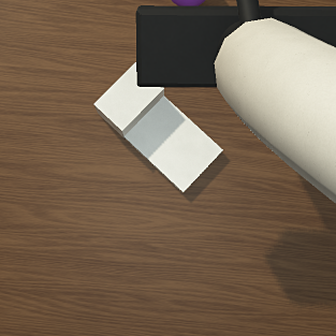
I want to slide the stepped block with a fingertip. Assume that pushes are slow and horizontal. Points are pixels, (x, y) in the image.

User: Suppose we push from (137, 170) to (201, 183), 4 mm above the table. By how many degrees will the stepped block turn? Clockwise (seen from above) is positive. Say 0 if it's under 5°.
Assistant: -14
